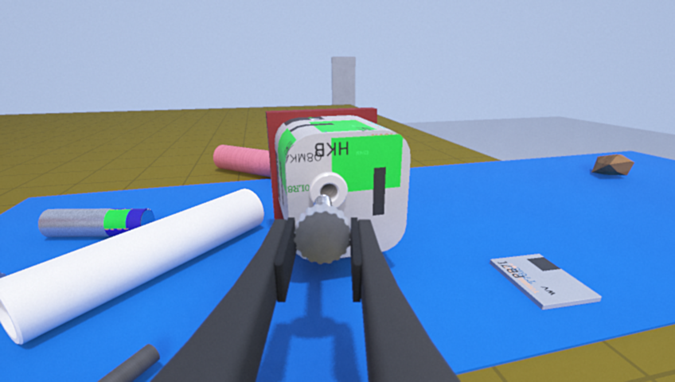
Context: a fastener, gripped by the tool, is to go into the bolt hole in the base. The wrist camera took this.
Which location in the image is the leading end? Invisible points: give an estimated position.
x=323, y=202
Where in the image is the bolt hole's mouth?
x=329, y=192
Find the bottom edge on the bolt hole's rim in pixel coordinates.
x=329, y=201
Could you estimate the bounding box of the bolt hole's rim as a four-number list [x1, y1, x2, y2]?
[320, 184, 337, 201]
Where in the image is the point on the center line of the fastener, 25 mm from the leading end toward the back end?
x=322, y=232
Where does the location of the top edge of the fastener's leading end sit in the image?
x=322, y=194
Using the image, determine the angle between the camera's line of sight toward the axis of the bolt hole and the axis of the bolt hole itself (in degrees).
23.1°
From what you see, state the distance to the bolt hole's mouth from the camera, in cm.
12.2 cm
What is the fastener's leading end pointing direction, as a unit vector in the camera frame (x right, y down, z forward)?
[-0.05, -0.29, 0.96]
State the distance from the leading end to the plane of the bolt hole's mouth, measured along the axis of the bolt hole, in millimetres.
6.8 mm
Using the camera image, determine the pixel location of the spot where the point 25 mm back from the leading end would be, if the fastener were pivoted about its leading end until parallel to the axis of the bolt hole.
x=343, y=235
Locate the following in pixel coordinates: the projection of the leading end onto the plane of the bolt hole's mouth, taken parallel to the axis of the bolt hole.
x=318, y=196
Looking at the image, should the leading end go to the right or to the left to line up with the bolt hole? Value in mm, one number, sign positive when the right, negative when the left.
3.7
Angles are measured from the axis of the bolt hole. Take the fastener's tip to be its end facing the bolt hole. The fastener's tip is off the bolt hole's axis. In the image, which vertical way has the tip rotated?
Down
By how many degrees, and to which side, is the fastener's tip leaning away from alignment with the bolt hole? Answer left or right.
12.2 degrees, right
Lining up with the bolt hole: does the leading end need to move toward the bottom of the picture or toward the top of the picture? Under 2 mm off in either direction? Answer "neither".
neither
